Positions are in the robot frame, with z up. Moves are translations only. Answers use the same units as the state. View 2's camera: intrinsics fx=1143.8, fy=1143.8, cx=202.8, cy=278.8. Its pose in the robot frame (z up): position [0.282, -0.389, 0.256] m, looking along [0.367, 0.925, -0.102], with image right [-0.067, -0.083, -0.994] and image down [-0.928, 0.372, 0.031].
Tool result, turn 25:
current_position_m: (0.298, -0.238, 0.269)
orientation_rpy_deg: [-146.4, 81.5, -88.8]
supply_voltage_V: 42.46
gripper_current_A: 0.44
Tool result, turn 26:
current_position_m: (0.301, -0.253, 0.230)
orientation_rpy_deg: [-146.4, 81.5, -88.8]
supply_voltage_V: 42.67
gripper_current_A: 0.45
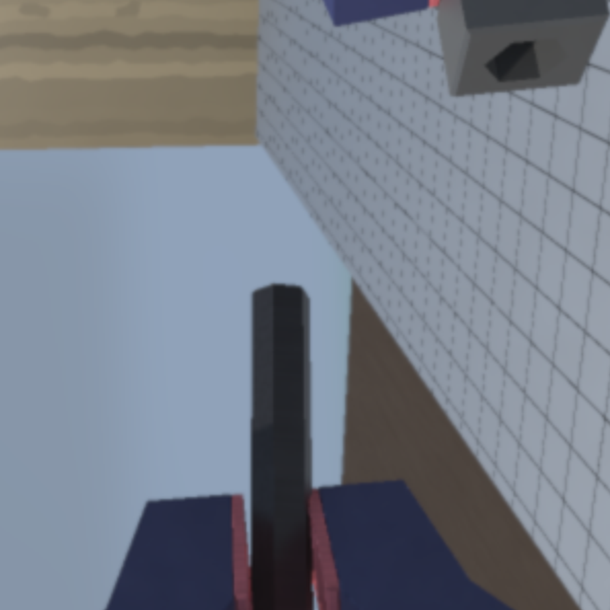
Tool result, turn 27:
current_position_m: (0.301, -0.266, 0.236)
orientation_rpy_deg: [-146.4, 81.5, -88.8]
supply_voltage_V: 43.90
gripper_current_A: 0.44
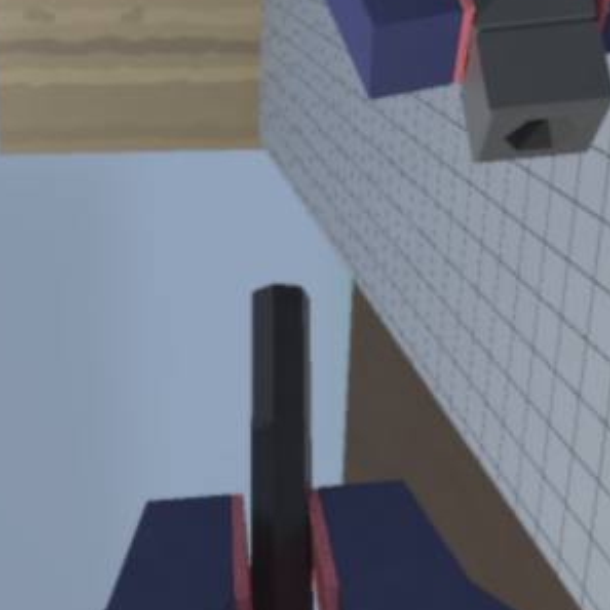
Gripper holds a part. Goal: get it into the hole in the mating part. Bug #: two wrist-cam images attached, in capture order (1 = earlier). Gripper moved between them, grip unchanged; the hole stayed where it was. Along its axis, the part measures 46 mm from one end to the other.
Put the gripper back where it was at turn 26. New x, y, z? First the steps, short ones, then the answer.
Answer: Now at (0.301, -0.266, 0.236)
Move by (0.000, 0.013, -0.006)
x: 0.301 + 0.000 = 0.301
y: -0.266 + 0.013 = -0.253
z: 0.236 - 0.006 = 0.230
Answer: (0.301, -0.253, 0.230)
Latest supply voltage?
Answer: 43.90 V
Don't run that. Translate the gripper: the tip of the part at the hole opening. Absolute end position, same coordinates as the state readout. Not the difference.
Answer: (0.310, -0.285, 0.211)
